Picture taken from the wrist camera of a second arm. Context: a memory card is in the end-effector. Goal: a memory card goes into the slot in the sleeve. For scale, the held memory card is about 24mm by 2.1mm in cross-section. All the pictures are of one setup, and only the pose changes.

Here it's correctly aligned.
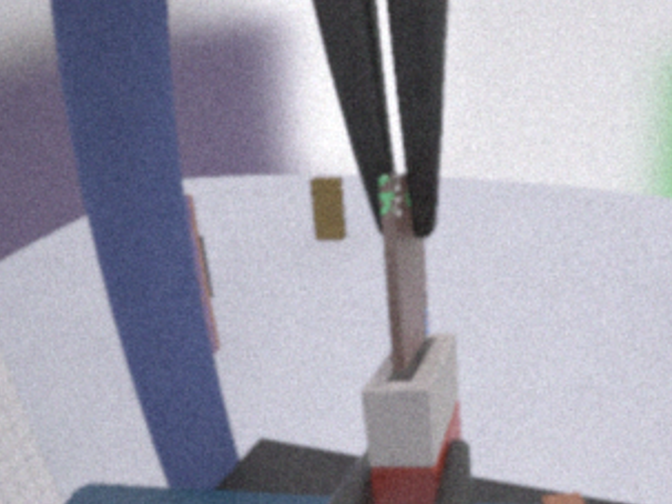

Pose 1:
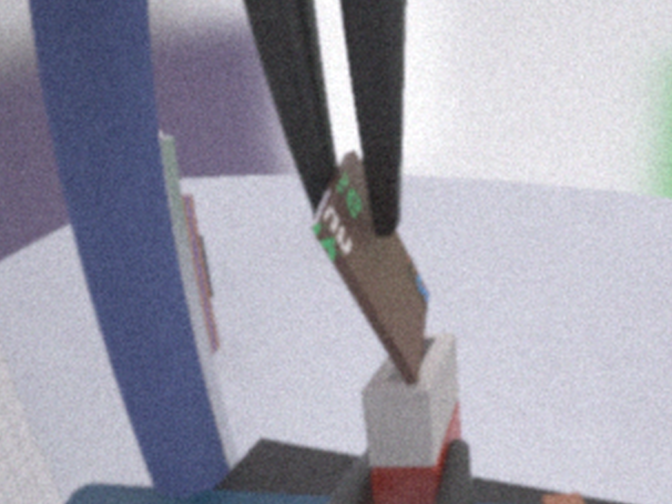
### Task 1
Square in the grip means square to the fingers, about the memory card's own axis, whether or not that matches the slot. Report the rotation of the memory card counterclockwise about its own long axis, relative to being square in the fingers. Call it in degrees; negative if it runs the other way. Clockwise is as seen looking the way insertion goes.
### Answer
4

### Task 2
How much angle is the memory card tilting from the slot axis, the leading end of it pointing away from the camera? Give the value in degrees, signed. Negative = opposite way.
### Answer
21

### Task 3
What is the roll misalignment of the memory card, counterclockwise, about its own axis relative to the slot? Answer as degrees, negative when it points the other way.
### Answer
0

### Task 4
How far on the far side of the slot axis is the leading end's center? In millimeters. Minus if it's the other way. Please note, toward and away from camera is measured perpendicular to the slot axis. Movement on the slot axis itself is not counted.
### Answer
-5.4

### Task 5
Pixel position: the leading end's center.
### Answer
(419, 337)

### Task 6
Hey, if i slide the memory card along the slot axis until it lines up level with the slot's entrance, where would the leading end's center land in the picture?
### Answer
(421, 365)

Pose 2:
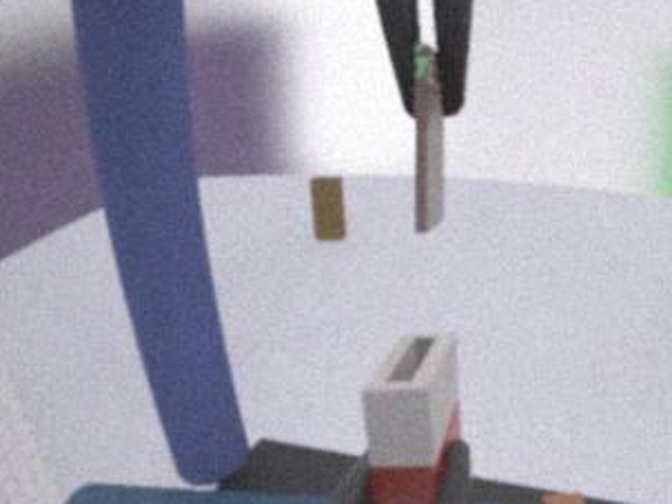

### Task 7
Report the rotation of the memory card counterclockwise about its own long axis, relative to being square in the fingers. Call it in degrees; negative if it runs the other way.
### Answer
3

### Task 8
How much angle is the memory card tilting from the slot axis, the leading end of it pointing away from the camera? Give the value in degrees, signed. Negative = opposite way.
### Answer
-1

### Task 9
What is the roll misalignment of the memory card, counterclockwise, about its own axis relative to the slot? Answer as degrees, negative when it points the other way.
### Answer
2

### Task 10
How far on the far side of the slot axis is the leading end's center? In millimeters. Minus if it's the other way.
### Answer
5.9

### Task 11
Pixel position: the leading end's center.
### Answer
(430, 226)

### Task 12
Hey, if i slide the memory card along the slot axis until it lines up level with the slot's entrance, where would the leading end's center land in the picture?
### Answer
(436, 346)
